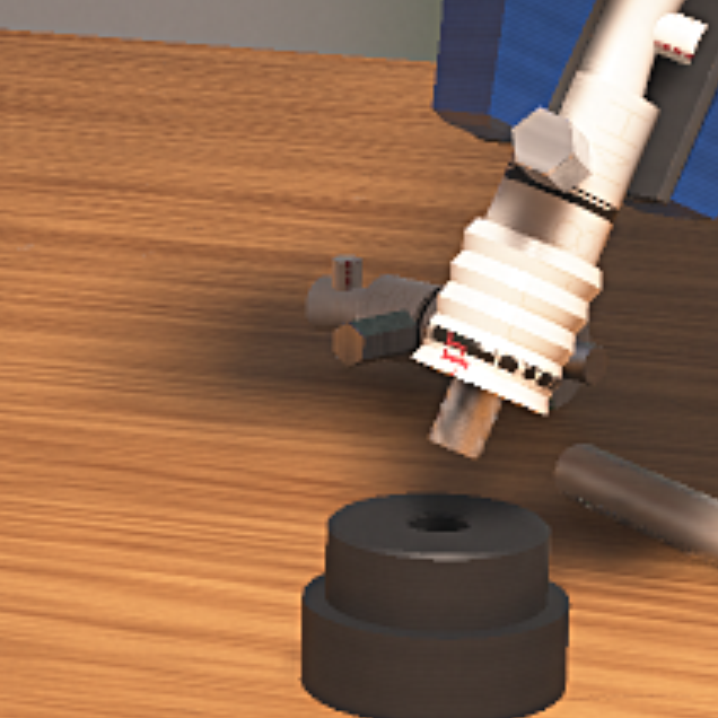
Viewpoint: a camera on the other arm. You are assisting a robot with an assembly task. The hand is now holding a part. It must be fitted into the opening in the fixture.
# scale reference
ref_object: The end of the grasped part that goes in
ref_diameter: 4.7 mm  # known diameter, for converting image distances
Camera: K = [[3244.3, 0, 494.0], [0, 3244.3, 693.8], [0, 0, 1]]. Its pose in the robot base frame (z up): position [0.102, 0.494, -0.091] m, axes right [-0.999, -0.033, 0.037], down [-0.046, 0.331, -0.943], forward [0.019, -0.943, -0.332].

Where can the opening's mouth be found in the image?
[438, 522]

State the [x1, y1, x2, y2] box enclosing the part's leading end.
[427, 439, 477, 460]

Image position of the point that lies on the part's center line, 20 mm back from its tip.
[544, 232]

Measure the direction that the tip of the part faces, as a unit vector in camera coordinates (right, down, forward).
[-0.39, 0.92, 0.07]

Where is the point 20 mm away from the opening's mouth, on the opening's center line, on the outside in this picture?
[445, 297]

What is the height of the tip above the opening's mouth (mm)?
8

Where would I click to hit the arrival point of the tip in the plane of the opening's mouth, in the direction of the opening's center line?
[449, 536]

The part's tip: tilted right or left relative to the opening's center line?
left

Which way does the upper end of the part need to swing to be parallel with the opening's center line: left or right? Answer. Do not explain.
left

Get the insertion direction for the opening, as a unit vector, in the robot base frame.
[0.00, 0.00, -1.00]

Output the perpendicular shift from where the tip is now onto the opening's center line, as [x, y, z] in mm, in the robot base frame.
[1.2, -4.0, 0.0]

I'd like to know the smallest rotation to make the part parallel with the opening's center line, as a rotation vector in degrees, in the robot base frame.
[-15, 21, 0]

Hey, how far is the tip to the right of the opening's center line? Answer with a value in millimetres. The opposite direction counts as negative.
1

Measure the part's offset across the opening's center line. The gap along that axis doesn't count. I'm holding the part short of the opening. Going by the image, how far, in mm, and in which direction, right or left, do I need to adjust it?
1 mm, left

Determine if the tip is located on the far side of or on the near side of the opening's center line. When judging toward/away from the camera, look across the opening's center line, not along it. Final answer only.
near side

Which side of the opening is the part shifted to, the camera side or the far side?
The camera side, 4 mm.

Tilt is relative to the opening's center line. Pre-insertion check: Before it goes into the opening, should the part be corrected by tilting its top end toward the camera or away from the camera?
Its top end should be tilted 15° toward the camera.

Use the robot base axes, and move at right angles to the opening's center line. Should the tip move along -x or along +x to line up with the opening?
+x
